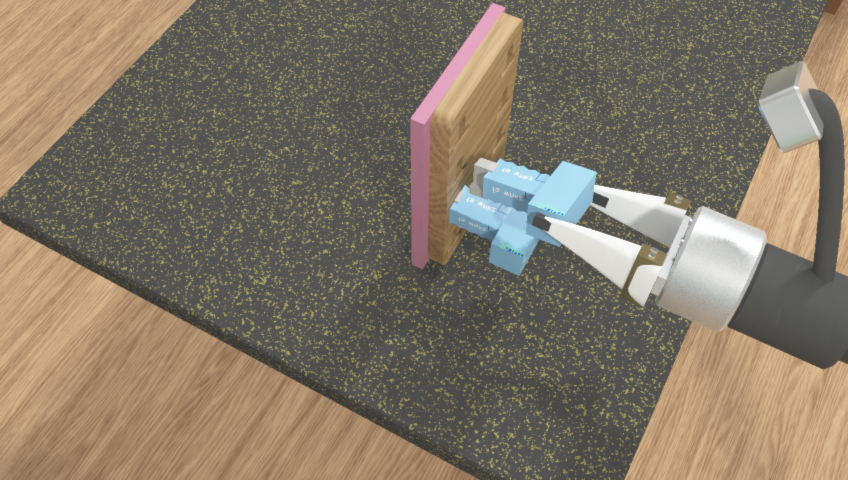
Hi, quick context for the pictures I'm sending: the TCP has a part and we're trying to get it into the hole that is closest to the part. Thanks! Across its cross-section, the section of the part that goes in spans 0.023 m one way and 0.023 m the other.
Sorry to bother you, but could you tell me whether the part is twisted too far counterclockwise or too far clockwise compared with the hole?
Clockwise
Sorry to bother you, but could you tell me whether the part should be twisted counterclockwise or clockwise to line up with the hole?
Counterclockwise
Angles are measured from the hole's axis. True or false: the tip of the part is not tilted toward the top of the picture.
True
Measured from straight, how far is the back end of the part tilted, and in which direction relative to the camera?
9°, toward the camera
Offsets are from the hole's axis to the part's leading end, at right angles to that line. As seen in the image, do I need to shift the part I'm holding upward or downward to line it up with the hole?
downward
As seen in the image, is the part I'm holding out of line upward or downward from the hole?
upward
